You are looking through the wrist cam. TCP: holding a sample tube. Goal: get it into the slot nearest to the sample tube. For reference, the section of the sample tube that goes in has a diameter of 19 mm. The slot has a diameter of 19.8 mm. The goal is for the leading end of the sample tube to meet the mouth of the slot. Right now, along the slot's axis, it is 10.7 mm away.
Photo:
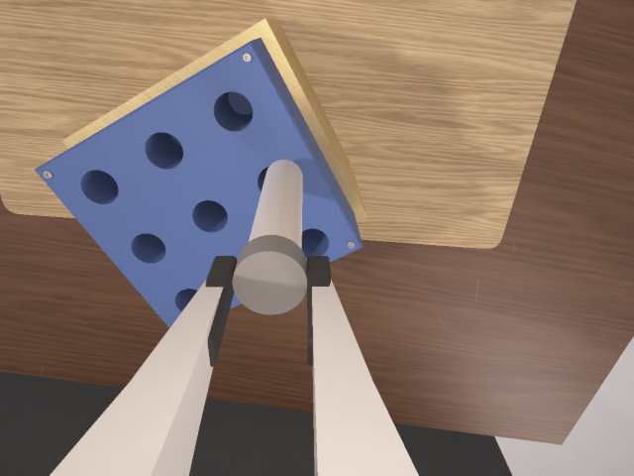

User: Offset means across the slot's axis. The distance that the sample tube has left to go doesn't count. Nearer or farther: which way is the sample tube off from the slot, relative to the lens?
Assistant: Nearer
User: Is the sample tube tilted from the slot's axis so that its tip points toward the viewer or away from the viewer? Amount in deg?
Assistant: 0°
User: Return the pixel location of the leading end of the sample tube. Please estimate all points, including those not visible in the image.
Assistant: (284, 176)
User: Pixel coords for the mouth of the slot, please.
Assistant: (275, 182)
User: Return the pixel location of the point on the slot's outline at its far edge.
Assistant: (273, 199)
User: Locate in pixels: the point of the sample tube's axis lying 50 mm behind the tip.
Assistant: (279, 215)
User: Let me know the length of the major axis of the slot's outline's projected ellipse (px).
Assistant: 36 px
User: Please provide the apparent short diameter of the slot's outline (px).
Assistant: 34 px
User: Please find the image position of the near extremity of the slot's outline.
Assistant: (278, 165)
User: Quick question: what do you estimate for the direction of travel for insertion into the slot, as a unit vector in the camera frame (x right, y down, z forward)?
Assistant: [-0.03, -0.44, 0.90]
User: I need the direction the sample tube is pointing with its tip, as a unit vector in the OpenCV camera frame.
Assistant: [-0.03, -0.44, 0.90]
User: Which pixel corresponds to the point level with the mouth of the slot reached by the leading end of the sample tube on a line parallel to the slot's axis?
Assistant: (285, 170)
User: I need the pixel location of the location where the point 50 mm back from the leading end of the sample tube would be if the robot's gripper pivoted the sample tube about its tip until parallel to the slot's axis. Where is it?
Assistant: (279, 215)
